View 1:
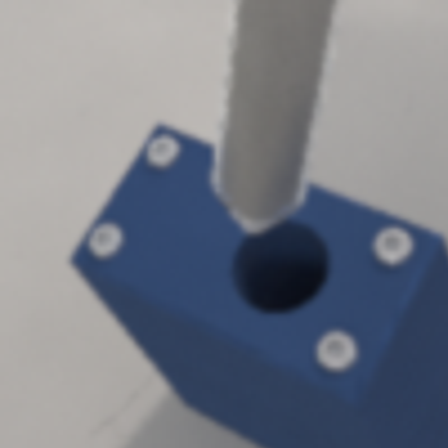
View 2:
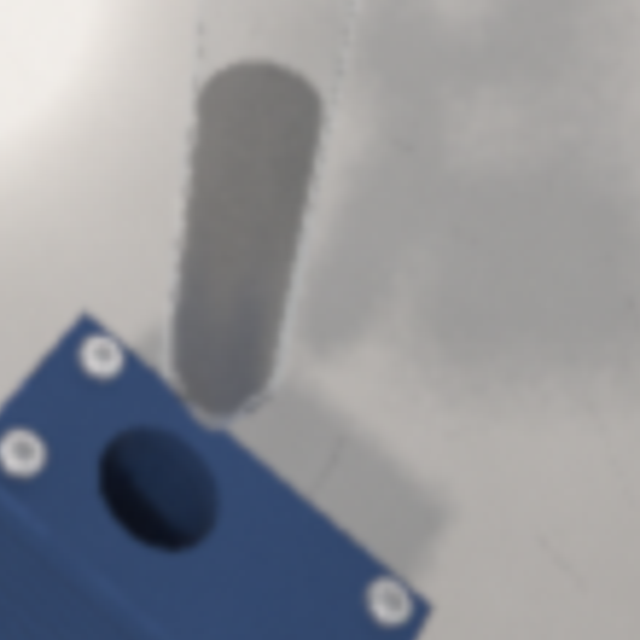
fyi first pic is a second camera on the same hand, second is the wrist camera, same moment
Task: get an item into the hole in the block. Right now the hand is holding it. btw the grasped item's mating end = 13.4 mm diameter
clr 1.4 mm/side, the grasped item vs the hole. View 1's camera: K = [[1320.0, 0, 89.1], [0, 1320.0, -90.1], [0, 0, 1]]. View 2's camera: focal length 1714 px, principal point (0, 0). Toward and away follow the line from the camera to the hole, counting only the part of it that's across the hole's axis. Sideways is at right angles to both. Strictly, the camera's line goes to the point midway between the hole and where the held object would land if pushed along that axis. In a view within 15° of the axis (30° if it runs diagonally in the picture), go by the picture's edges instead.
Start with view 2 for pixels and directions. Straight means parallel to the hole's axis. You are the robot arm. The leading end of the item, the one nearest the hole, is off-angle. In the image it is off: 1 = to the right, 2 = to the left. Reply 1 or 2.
1
